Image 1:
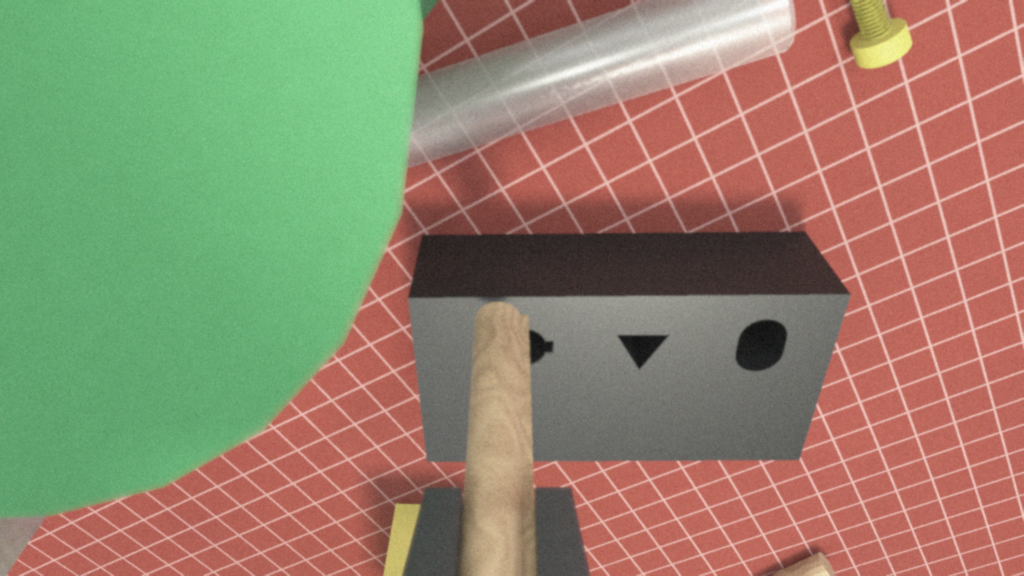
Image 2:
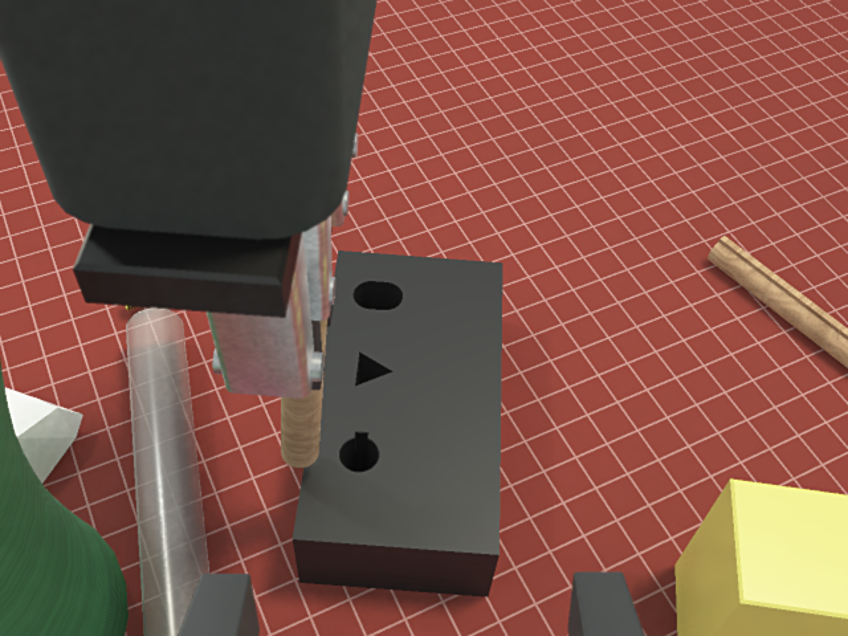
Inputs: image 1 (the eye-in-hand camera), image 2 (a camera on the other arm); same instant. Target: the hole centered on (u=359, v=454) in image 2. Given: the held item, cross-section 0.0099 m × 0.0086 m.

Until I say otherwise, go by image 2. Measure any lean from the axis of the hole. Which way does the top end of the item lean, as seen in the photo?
Right
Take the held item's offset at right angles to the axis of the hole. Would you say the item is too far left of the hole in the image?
Yes
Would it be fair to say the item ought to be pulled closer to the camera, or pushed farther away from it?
pushed
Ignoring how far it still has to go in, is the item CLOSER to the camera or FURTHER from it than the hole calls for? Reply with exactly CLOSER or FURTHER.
CLOSER
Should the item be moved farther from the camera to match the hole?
Yes
